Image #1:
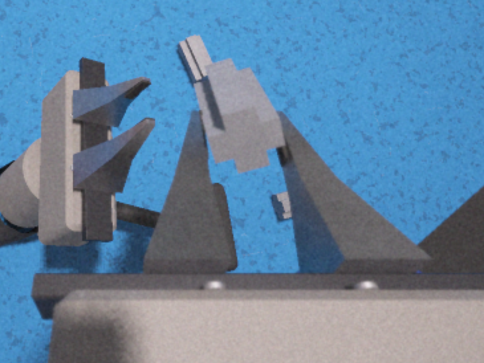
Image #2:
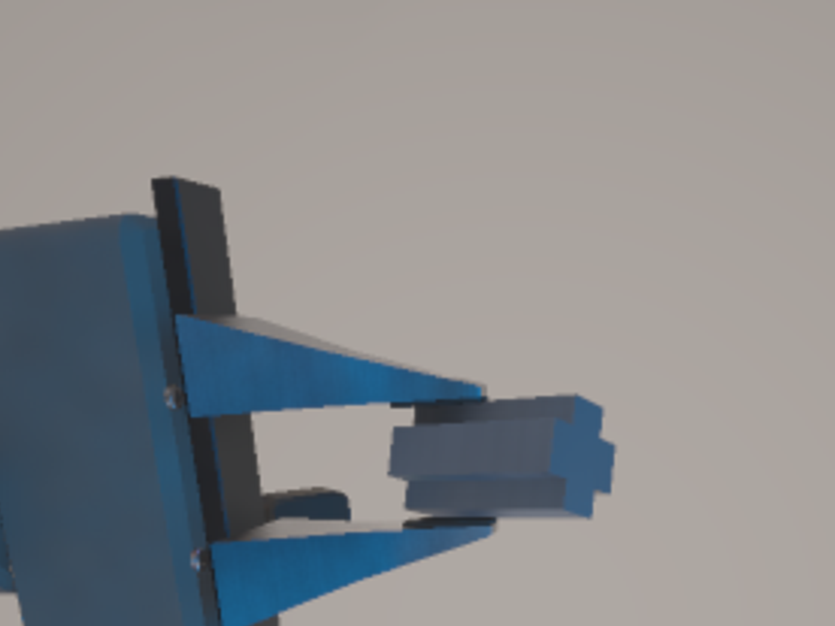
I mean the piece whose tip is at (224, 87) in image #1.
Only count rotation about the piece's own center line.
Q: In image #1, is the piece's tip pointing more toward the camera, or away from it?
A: Away
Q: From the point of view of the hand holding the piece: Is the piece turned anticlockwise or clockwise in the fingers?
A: Anticlockwise
